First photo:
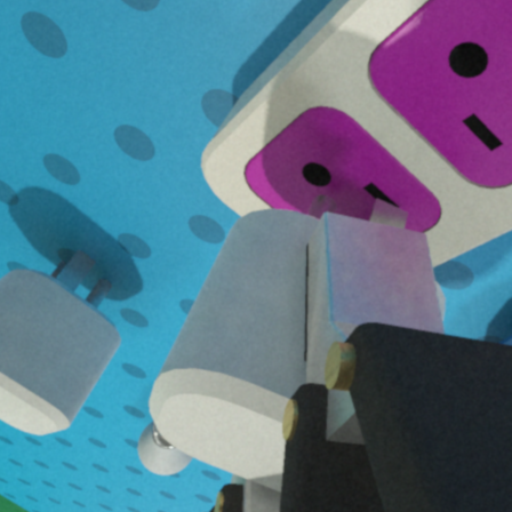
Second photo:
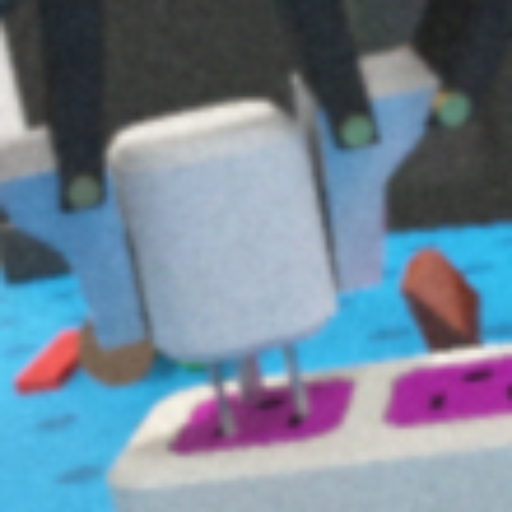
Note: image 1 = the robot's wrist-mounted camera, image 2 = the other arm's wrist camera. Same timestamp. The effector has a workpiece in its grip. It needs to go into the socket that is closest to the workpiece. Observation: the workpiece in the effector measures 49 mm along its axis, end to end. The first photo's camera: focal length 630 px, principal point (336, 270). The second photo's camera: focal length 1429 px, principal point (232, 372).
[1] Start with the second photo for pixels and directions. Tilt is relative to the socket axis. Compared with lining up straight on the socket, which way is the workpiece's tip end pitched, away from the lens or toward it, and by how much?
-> Away from the lens, 2°
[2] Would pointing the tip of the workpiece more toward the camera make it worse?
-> No
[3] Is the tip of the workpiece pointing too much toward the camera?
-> No
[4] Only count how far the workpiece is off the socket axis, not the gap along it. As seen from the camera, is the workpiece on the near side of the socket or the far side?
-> near
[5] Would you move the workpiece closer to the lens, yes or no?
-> No
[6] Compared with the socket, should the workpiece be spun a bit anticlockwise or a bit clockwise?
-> clockwise
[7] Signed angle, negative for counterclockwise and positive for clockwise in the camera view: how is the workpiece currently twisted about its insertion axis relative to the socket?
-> -20°
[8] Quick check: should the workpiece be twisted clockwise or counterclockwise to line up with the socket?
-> clockwise
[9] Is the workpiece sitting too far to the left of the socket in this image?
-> Yes
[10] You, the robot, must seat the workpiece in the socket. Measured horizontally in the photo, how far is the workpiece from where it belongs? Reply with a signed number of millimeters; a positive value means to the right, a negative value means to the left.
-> -0.7 mm
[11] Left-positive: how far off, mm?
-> 0.7 mm
